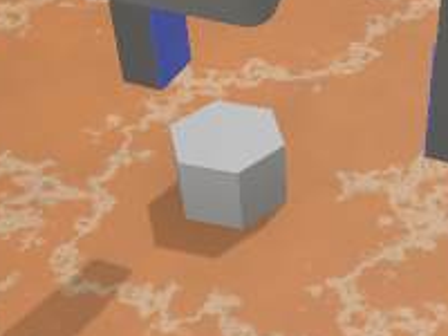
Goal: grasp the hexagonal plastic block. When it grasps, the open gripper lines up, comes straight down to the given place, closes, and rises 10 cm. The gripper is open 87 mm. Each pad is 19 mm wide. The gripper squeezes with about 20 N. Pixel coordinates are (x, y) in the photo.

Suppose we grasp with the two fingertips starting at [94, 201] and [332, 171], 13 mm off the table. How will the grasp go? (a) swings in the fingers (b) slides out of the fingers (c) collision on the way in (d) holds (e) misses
d
